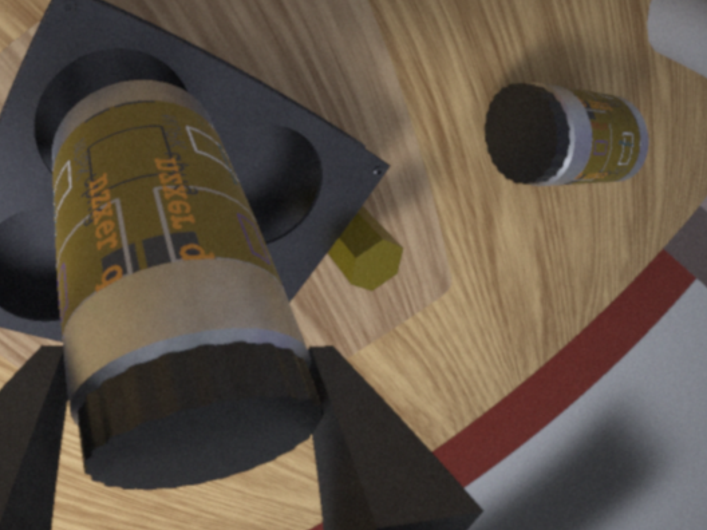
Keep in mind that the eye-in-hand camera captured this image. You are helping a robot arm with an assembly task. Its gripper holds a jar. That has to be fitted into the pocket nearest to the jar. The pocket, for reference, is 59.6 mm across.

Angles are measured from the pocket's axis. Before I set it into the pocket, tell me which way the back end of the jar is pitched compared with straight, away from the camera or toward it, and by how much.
Away from the camera by 13°

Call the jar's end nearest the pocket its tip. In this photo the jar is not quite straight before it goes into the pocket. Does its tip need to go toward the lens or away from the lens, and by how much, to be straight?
Away from the lens, 13°

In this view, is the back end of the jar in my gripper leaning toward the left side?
Yes

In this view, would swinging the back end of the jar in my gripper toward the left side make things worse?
Yes

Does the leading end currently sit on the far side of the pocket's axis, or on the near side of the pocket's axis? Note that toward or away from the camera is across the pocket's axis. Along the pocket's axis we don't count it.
Far side

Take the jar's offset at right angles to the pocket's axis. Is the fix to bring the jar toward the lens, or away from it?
Toward the lens, 6.1 mm.
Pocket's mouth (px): (115, 126)
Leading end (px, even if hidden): (134, 148)
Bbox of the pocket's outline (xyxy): [33, 48, 193, 197]
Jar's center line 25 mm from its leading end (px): (144, 194)
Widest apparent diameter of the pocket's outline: 161 px
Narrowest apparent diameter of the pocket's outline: 147 px
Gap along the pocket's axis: 11.1 mm
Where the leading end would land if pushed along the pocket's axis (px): (129, 137)
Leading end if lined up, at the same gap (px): (118, 137)
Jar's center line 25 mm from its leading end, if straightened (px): (146, 179)
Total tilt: 13°
